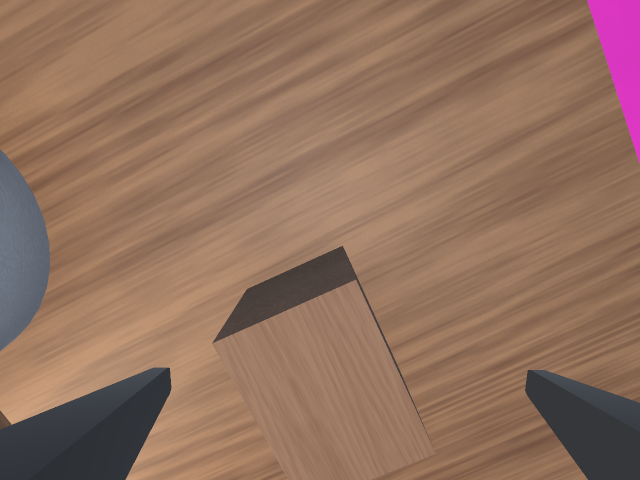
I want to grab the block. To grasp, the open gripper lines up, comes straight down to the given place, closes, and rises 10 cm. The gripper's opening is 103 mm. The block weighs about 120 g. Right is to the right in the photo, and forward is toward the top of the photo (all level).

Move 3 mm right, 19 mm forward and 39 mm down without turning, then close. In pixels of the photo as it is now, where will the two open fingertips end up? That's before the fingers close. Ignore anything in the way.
(217, 275) and (478, 278)

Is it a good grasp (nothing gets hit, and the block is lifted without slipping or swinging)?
No

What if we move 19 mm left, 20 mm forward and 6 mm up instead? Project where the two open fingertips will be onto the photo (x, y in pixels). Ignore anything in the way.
(81, 322) and (476, 325)

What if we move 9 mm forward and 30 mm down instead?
(203, 308) and (479, 310)
